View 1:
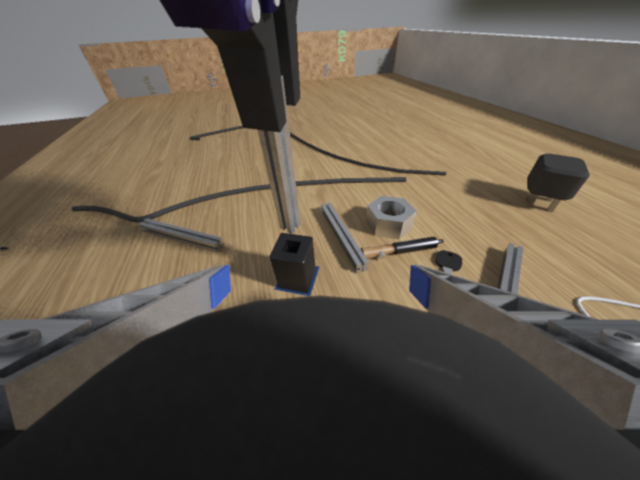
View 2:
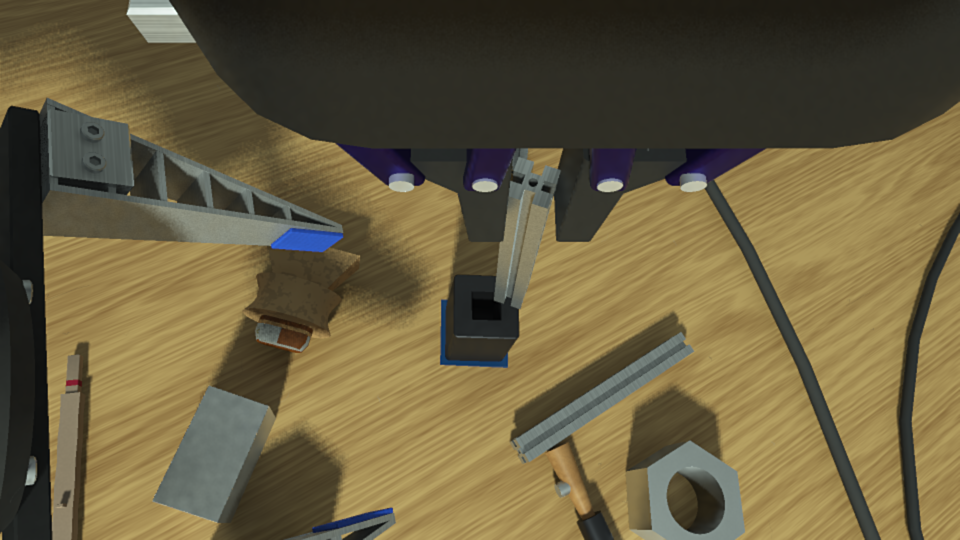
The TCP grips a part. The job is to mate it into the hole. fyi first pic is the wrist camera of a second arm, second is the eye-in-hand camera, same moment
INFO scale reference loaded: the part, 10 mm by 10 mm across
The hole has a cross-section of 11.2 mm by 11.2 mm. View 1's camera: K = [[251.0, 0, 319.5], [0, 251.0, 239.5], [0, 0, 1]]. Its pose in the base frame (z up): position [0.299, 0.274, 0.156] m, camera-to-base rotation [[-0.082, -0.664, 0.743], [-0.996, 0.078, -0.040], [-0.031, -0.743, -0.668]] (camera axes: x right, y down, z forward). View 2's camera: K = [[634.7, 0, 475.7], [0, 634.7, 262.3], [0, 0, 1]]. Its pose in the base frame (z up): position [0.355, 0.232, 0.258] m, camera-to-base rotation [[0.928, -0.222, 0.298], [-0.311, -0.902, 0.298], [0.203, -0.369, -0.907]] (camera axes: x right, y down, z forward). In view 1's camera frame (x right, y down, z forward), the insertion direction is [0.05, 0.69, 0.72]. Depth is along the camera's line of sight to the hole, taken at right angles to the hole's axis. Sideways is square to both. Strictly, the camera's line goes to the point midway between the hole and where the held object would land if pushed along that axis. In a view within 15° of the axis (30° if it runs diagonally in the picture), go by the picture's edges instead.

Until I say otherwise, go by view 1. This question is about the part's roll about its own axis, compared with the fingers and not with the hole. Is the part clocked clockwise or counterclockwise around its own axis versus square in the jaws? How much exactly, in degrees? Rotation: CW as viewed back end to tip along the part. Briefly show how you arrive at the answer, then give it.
Across its tip, its midline runs from (284,223) to (296,229)
Square in the fingers, that would run from (283,225) to (297,227)
So it's rolled about 19° clockwise
=> Clockwise, 19 deg

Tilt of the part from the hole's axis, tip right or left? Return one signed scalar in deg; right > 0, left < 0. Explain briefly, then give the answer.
Tip at (290,226)
50 mm back along its center line: (279,165)
If it were straight, that would be at (277,157)
The difference has a component of 0.5 px right
At about 1.92 px/mm, that's 0.5 / 1.92 = 0.3 mm
Its back end leans asin(0.3 / 50) = 0° that way
=> 0

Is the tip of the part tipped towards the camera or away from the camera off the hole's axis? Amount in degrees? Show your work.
If it were straight, the part would be seen about 48° from end-on
It's seen about 39° from end-on
Its back end leans 48 - 39 = 9° towards the camera, so its tip points away from the camera
=> Away, 9 deg

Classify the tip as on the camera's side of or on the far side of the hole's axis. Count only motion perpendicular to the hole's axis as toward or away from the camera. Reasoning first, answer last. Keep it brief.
View 1: tip at (290,226), hole at (291,246)
View 2: tip at (511,292), hole at (486,305)
Let g be the gap along the axis, d the offset away from view 1's camera, and s the offset to the right in view 1
s ≈ 1.7 mm
In view 1 it looks 13.5 mm out along the axis: 0.68 g + 0.73 d - 0.01 s = 13.5
In view 2 it looks 6.1 mm across the axis (right is positive): 0.65 d + 0.76 s = 6.1
Solving: g = 11.9 mm, d = 7.4 mm
=> Far side

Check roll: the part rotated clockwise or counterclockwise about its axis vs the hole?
Clockwise

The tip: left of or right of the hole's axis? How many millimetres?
Right, 1.7 mm

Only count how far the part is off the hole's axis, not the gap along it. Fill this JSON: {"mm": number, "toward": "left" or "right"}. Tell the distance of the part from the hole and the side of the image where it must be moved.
{"mm": 1.7, "toward": "left"}

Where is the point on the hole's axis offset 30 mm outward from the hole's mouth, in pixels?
(285,213)

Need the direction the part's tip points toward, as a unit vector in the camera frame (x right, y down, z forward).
[0.01, 0.58, 0.81]

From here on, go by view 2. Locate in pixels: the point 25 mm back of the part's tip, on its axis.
(515,271)

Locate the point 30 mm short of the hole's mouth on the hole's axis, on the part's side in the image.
(499,277)

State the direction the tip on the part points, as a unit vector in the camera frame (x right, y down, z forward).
[0.00, 0.31, 0.95]

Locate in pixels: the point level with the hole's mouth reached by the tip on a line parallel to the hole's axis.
(505,302)

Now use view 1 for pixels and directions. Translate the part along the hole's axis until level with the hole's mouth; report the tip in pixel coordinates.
(292,238)
